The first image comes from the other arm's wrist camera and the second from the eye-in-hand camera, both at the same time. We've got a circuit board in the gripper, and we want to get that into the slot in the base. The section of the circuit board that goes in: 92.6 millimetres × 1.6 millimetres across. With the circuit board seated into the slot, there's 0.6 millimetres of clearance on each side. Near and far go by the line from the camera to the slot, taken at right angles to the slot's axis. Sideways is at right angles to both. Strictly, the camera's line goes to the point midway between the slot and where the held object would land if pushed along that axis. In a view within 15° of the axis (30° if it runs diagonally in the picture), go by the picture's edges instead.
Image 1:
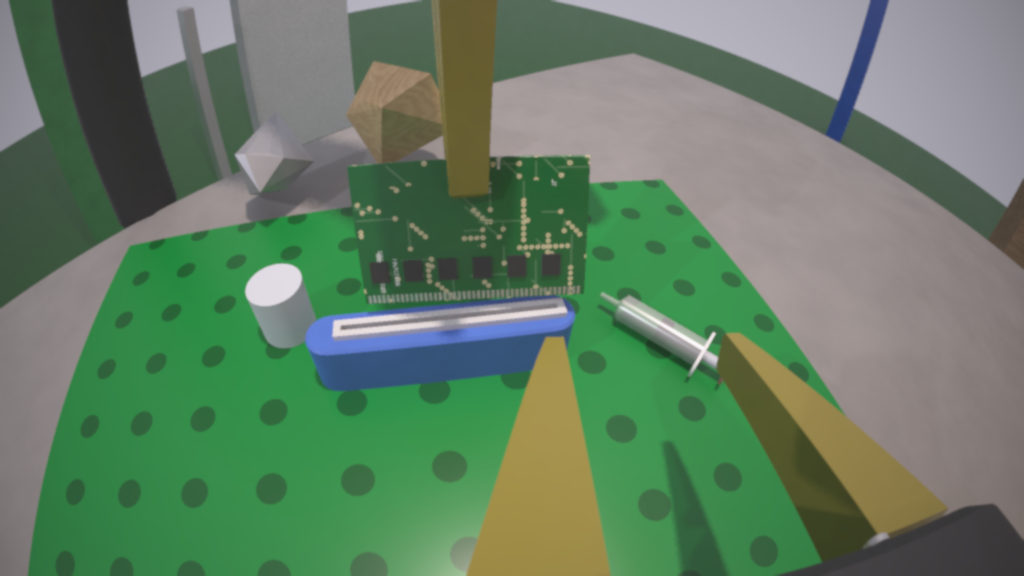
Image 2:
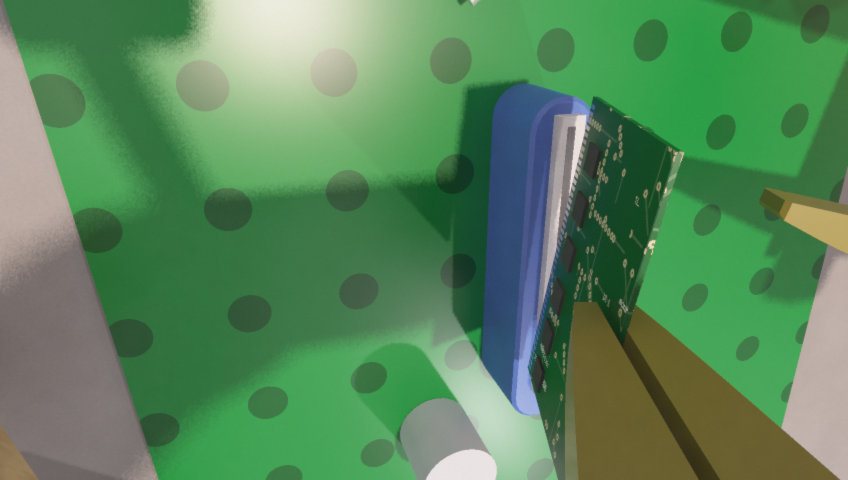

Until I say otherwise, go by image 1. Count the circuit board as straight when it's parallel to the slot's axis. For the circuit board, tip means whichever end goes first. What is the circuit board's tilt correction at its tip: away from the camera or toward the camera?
The tip needs 18° away from the camera.

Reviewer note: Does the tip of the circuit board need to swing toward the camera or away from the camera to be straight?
The tip needs to swing 18° away from the camera.

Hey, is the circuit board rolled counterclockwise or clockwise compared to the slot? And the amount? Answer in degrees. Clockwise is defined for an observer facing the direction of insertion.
Clockwise, 7°

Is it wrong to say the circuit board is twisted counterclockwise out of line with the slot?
Yes

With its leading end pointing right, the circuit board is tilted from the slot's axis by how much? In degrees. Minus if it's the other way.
2

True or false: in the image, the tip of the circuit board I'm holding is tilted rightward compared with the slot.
True

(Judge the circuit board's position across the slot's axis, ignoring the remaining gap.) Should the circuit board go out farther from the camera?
No

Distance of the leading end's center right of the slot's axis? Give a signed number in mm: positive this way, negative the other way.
10.5

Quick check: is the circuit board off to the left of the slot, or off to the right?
It's off to the right.

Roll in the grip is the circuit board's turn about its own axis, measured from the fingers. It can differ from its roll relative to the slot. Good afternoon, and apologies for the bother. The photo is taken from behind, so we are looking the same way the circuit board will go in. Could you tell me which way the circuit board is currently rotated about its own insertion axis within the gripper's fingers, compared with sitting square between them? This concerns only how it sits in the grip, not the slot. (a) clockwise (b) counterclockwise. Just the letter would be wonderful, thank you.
a

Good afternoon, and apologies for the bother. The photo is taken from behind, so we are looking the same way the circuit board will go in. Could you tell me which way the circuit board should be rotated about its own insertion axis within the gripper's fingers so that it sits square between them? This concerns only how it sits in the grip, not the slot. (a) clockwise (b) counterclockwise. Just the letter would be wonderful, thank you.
b
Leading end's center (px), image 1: (474, 298)
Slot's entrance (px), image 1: (450, 317)
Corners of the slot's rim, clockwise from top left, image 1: (343, 325), (554, 303), (556, 308), (342, 330)
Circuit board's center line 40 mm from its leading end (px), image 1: (470, 206)
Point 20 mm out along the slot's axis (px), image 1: (448, 282)
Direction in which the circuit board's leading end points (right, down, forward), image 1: [0.01, 0.90, 0.44]
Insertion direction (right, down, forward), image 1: [-0.06, 0.72, 0.69]
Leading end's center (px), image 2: (559, 245)
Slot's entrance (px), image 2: (558, 268)
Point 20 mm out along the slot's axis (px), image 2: (592, 295)
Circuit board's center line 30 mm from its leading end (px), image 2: (583, 292)
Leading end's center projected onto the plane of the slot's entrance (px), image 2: (550, 238)
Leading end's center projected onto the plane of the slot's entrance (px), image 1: (474, 307)
